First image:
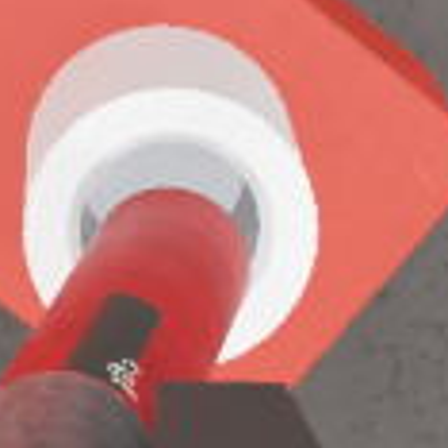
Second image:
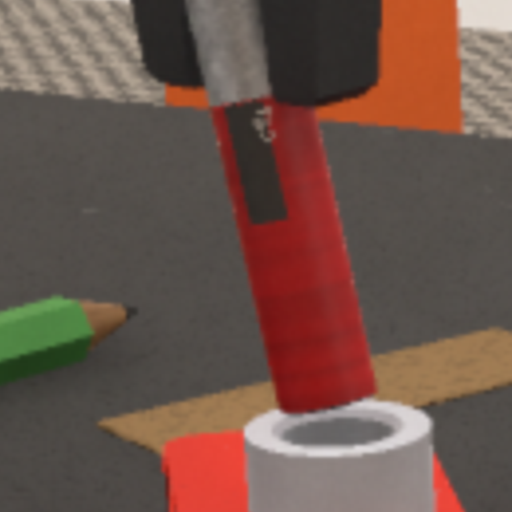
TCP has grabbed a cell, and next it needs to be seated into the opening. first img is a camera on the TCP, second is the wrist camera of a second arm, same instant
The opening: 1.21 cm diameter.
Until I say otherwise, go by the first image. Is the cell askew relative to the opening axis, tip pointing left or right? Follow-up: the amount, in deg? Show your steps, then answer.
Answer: Tip at (172, 262)
20 mm back along its center line: (110, 377)
If it were straight, that would be at (188, 379)
The difference has a component of 77.8 px left
At about 17.23 px/mm, that's 77.8 / 17.23 = 4.5 mm
Its tail end leans asin(4.5 / 20) = 13° that way, so its tip points right
Final answer: Right, 13°
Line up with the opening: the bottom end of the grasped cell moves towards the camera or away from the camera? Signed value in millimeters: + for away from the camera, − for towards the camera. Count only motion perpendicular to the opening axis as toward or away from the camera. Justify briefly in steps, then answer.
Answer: The first image: tip at (172, 262), opening at (170, 231)
The second image: tip at (329, 403), opening at (337, 427)
Let g be the gap along the axis, d the offset away from the first image's camera, and s the offset to the right in the first image
s ≈ -0.1 mm
In the first image it looks 2.0 mm out along the axis: 0.33 g + 0.95 d = 2.0
In the second image it looks 2.5 mm out along the axis: 0.95 g - 0.24 d - 0.18 s = 2.5
Solving: g = 2.9 mm, d = 1.1 mm
Final answer: -1.1
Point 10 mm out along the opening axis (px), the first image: (177, 284)
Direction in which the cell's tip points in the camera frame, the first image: [0.23, -0.19, 0.95]
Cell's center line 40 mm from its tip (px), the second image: (243, 22)
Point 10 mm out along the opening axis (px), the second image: (332, 335)
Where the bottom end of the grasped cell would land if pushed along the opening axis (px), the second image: (330, 429)
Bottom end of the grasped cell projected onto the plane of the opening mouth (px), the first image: (170, 247)
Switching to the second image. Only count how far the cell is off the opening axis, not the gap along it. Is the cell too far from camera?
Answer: No
